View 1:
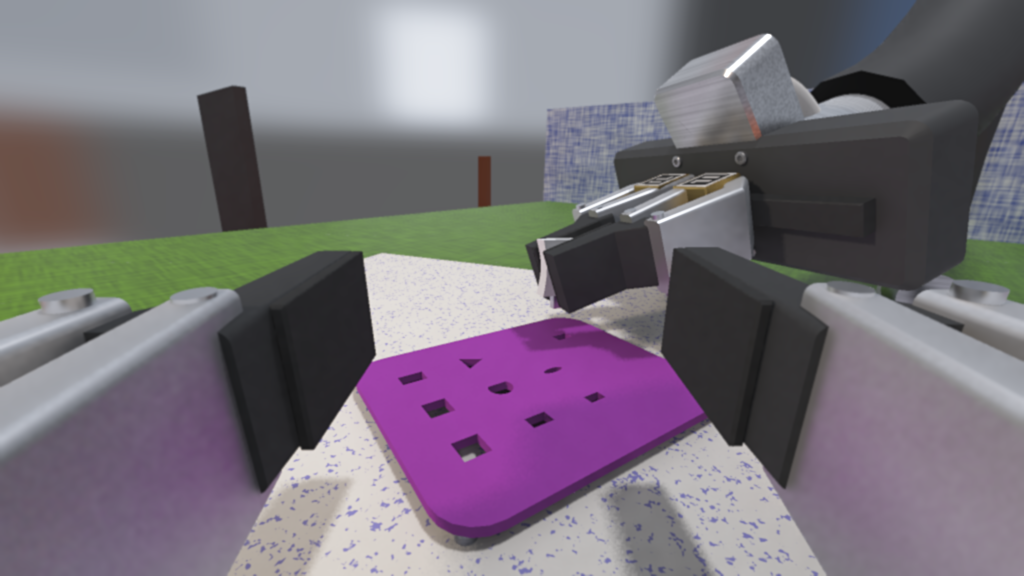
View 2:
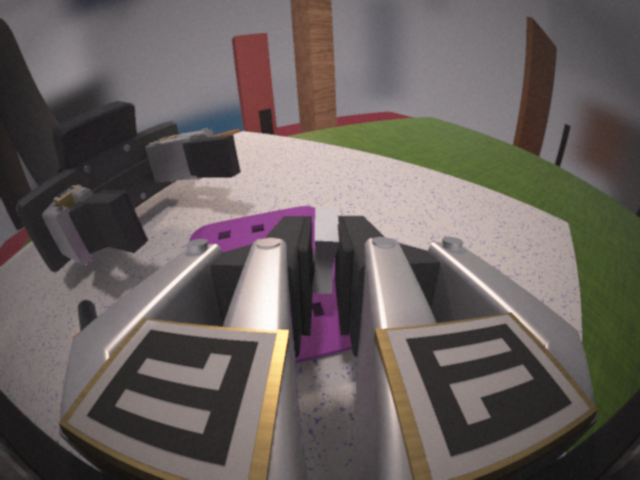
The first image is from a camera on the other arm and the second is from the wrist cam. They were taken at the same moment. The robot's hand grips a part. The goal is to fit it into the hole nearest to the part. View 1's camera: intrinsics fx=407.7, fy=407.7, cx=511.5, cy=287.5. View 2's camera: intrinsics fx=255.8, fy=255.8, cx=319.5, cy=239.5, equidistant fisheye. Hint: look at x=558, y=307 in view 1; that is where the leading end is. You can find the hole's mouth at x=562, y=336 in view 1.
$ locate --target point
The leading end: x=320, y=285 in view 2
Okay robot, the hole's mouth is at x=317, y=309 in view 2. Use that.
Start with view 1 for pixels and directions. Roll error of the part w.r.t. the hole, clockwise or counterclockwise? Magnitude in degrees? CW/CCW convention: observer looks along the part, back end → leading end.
clockwise, 14 degrees
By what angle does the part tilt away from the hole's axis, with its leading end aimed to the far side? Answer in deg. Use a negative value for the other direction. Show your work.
If it were straight, the part would be seen about 70° from end-on
It's seen about 77° from end-on
Its back end leans 77 - 70 = 7° to the far side, so its leading end points to the near side
So: -7
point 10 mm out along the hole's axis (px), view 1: x=563, y=313
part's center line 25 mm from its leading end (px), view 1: x=559, y=243
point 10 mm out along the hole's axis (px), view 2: x=316, y=292
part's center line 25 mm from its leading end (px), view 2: x=326, y=228
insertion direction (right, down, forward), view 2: [0.05, 0.79, 0.62]
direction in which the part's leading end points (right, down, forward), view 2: [-0.06, 0.77, 0.63]
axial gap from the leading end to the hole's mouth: 11.9 mm
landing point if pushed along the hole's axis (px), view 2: x=322, y=305
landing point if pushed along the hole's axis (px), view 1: x=556, y=335
